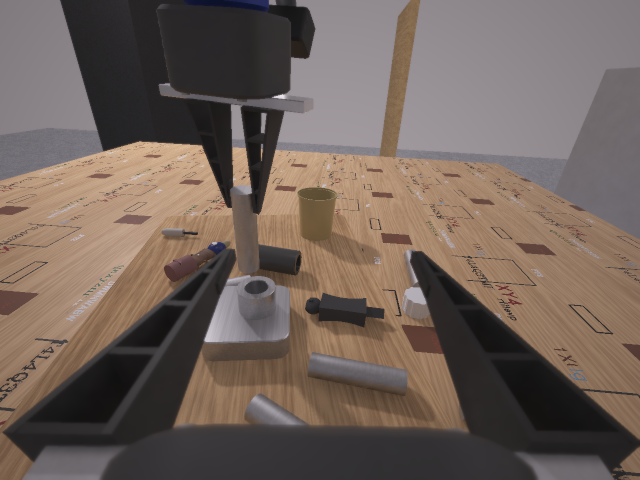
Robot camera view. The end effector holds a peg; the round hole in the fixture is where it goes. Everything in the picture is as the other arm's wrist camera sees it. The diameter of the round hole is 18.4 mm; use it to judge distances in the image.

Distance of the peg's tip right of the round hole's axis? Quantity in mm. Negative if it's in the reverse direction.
-4.6

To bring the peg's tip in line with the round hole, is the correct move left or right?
right

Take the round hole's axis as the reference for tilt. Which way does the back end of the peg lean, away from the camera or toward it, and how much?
Toward the camera, 4.8 degrees.

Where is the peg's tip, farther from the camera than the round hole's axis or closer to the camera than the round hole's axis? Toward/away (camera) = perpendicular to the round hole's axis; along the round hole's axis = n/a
farther

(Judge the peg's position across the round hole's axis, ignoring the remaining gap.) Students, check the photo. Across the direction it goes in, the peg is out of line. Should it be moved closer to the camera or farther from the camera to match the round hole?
Closer

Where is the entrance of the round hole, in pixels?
(256, 286)

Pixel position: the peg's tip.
(249, 266)

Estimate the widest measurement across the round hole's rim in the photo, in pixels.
24

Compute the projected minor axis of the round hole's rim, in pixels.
13

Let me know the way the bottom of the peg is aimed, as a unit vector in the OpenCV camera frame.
[-0.06, 0.84, 0.54]

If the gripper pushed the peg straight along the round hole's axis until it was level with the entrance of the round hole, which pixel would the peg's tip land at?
(250, 279)

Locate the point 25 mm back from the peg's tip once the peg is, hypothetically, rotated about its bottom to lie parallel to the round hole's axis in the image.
(246, 239)

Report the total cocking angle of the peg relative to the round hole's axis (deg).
4.8
